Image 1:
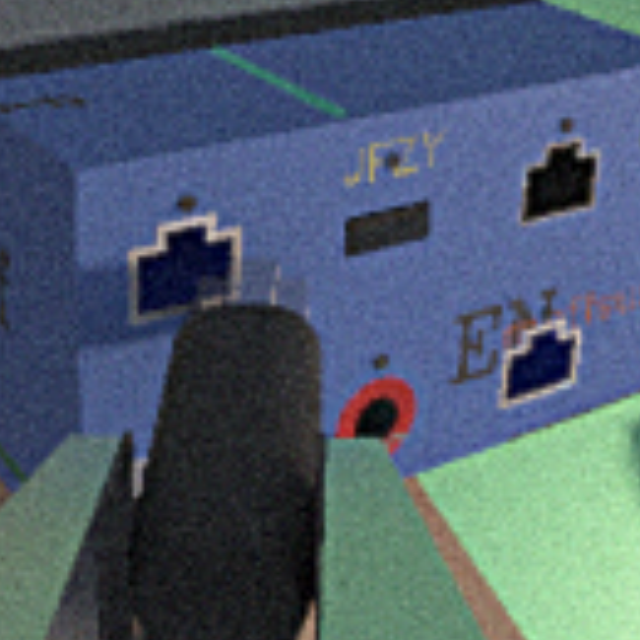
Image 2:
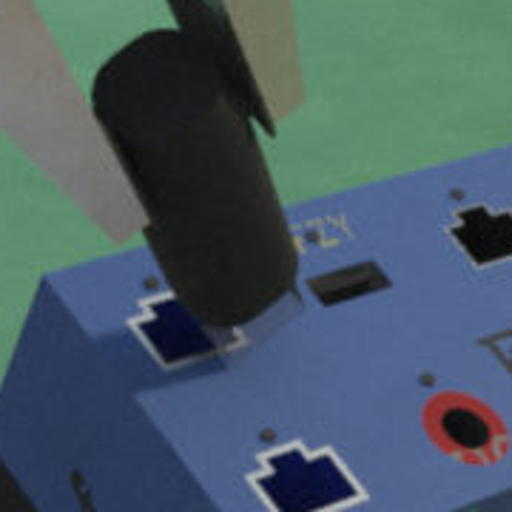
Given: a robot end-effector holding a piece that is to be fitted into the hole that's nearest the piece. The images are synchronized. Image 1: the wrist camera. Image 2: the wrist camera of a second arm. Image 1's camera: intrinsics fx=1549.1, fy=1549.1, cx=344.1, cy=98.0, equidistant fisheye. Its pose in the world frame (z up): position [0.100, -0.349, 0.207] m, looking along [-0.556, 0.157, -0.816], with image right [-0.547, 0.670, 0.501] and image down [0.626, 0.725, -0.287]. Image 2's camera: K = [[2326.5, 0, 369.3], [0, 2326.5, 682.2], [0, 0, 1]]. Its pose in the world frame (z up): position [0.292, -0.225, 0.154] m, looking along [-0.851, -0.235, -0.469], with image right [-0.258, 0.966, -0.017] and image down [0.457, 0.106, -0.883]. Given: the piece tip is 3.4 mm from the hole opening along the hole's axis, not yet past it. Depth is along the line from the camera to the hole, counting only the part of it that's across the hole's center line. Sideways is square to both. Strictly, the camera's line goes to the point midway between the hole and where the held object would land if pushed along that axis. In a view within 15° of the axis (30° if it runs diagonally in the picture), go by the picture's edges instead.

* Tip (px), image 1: (255, 303)
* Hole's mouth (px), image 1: (185, 275)
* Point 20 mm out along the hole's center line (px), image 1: (285, 350)
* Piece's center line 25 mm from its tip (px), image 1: (242, 413)
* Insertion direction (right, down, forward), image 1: [-0.57, -0.28, 0.77]
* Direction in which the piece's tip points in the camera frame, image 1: [0.00, -0.30, 0.95]
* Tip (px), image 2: (255, 321)
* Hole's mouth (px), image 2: (188, 332)
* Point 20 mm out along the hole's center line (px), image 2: (239, 221)
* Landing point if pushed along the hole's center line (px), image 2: (246, 339)
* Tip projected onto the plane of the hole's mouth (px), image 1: (239, 291)

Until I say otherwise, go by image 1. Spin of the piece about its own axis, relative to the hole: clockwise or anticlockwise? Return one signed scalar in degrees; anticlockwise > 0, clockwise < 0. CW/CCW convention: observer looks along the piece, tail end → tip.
2

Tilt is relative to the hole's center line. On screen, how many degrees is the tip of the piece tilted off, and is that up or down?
22°, up

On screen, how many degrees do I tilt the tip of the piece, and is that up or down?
22°, down

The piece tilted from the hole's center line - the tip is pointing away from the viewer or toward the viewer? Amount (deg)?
28° away

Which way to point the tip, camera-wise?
Toward the camera.

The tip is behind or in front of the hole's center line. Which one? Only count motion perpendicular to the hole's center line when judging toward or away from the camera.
Behind

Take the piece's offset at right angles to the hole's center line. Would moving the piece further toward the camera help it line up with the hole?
Yes

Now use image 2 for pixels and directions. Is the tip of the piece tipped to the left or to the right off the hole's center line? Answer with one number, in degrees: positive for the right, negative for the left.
20
